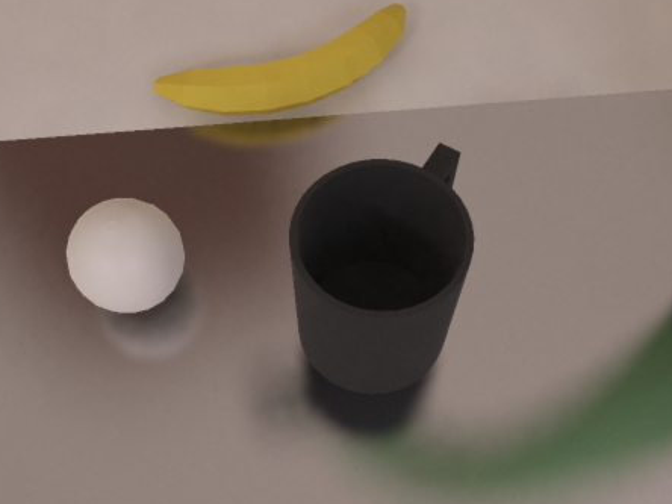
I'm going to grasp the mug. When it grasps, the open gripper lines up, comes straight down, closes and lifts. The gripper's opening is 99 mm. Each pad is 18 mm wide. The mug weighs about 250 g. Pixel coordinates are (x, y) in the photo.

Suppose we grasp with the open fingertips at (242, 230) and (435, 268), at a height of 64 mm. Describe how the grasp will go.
A finger hits the mug on the way in.
